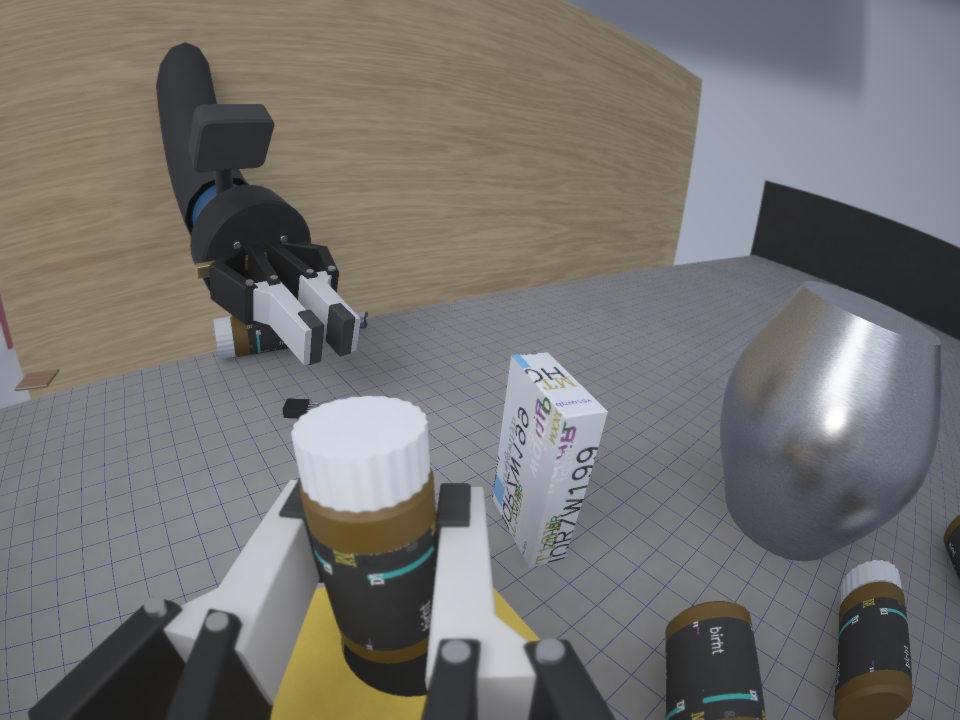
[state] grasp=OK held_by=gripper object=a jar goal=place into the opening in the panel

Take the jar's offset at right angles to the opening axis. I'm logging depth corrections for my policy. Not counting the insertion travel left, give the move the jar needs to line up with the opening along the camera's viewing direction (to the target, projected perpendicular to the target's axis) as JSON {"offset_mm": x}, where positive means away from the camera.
{"offset_mm": -4.5}
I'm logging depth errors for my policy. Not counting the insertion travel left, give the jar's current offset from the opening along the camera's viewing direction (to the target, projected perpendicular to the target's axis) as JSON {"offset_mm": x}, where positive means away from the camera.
{"offset_mm": 4.5}
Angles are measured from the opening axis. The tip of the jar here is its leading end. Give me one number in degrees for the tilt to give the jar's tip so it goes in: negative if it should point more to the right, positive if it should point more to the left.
+2°
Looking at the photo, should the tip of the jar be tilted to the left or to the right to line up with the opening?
To the left.
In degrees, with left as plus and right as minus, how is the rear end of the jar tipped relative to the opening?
+2°
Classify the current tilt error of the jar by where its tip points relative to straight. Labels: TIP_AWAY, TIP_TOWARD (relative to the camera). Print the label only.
TIP_TOWARD
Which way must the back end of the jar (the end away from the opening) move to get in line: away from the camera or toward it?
Toward it
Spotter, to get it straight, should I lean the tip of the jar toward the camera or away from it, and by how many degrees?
Away from the camera, 3°
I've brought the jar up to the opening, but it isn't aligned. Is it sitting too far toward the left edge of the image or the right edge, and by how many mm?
The left edge, 4.6 mm
